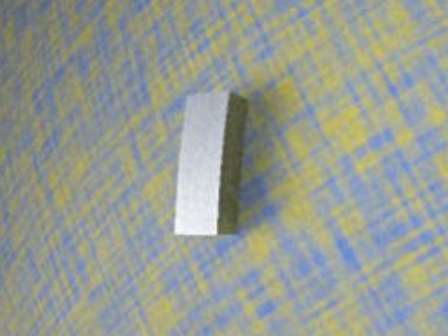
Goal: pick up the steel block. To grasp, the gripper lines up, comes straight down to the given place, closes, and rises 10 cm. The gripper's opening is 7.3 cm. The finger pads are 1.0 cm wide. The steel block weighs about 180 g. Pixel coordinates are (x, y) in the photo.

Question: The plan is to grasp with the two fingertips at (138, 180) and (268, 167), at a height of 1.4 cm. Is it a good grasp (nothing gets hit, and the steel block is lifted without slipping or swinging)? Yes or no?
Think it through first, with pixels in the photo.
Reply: Way in: clear.
The fingers overlap it by 0.3 cm from their tips.
Width at the pads: 2.3 cm
Once gripped, the pads press on it head-on.
Weight: about 180 g
Center of mass: (210, 164), 0.4 cm horizontally from the middle of where it's gripped
The pads can hold that.
Answer: Yes
